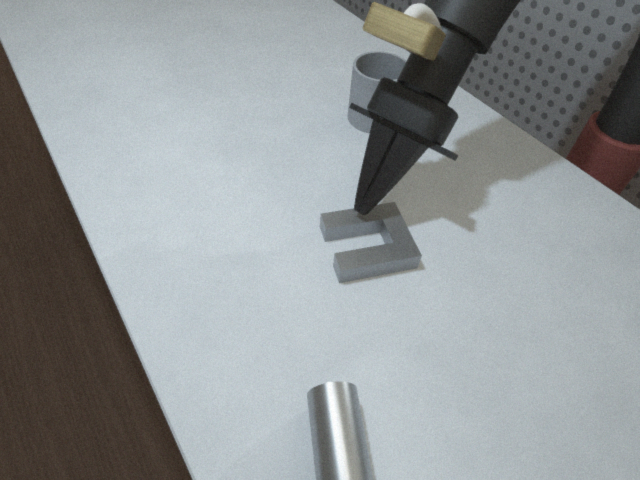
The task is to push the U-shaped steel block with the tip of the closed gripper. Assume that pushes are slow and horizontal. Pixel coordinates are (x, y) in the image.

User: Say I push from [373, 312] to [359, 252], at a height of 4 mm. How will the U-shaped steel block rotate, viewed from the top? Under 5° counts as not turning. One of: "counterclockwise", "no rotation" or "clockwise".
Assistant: clockwise
